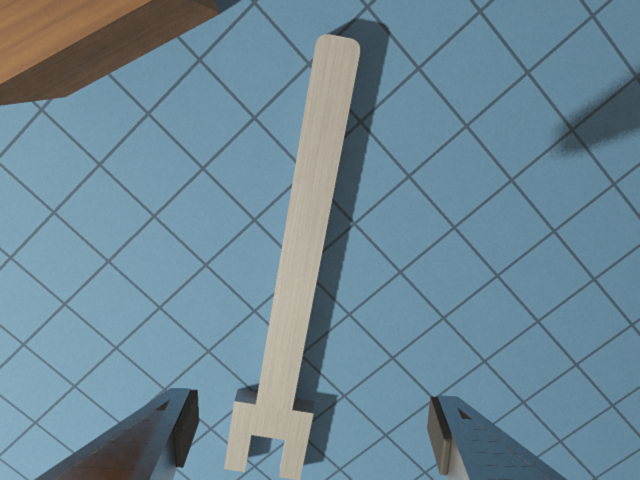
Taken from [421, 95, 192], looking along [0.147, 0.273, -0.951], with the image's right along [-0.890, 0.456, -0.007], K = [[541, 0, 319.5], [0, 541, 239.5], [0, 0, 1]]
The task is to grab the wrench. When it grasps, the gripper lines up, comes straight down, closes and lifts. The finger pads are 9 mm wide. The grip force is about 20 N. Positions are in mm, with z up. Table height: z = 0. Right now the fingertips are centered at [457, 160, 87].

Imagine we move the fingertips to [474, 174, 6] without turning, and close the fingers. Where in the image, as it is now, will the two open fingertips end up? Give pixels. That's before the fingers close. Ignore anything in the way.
[226, 320] and [362, 324]

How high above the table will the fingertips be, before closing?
6 mm

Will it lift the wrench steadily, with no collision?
Yes.

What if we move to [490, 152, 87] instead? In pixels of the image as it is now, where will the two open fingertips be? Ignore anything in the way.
[59, 433] and [283, 439]

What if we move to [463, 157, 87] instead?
[169, 404] and [398, 411]

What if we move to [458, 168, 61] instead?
[229, 370] and [418, 376]

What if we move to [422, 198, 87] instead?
[406, 471] and [626, 477]
